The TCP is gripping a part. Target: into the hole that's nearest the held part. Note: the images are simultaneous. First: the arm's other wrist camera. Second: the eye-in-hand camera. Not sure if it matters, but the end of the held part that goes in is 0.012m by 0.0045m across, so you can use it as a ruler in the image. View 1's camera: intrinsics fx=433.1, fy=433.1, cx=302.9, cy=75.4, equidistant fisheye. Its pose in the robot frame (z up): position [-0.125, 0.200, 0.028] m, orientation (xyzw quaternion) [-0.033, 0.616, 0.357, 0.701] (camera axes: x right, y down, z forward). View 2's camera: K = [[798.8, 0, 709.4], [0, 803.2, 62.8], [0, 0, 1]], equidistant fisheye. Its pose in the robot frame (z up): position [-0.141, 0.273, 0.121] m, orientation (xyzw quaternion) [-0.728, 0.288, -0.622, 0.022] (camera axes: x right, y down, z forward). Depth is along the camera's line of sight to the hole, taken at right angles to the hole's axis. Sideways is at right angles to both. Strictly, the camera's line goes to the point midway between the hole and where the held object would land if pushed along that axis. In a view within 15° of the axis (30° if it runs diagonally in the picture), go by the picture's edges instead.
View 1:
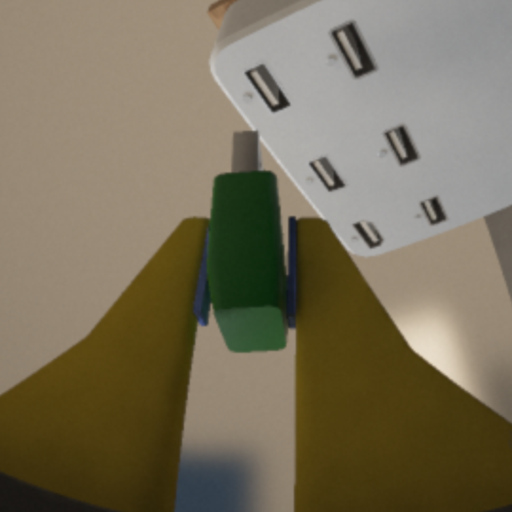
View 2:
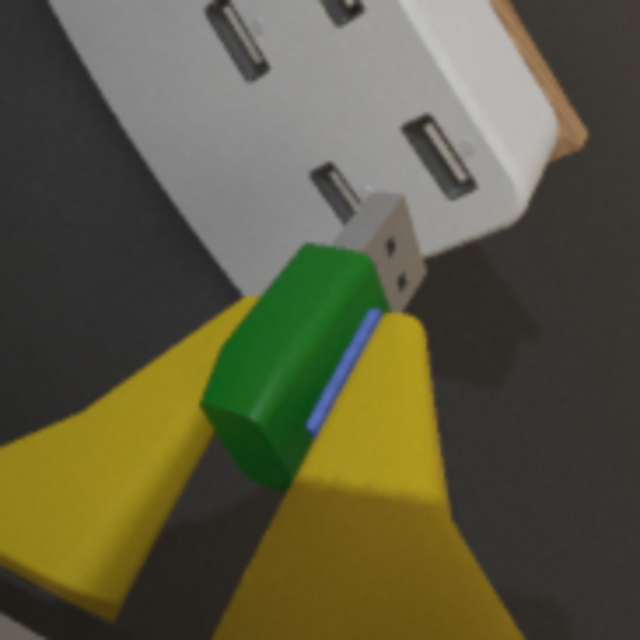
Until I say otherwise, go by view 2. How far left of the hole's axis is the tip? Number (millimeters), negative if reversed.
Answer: -1.3

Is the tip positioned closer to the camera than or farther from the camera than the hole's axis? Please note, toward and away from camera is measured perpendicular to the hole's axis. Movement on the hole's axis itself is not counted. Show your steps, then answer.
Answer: View 2: tip at (400, 232), hole at (439, 157)
View 1: tip at (249, 156), hole at (268, 89)
Let g be the gap along the axis, d the offset away from view 2's camera, and s the offset to the right in view 2
s ≈ 1.3 mm
In view 2 it looks 10.1 mm out along the axis: 0.61 g + 0.8 d - 0.01 s = 10.1
In view 1 it looks 12.4 mm out along the axis: 0.57 g - 0.71 d - 0.42 s = 12.4
Solving: g = 19.7 mm, d = -2.4 mm
So: Closer

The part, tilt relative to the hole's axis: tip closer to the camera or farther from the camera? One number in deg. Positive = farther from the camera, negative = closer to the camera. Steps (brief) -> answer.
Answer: Tip at (400, 232)
30 mm back along its center line: (273, 417)
If it were straight, that would be at (289, 410)
The difference has a component of 16.0 px farther from the camera
At about 5.19 px/mm, that's 16.0 / 5.19 = 3.1 mm
Its back end leans asin(3.1 / 30) = 6° that way, so its tip points closer to the camera
So: -6

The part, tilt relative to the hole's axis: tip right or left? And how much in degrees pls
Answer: 2° right

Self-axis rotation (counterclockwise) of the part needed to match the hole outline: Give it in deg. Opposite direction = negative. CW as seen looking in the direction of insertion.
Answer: 25

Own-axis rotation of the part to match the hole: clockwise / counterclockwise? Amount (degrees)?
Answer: 25° counterclockwise
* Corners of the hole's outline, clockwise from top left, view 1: (243, 72), (263, 63), (291, 105), (272, 113)
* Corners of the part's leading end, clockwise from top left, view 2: (373, 189), (405, 193), (427, 272), (397, 267)
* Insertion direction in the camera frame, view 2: [0.06, -0.39, 0.92]
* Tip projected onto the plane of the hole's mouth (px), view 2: (454, 152)
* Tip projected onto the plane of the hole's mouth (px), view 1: (257, 93)

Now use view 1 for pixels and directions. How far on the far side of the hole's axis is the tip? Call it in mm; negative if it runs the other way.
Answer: 1.4
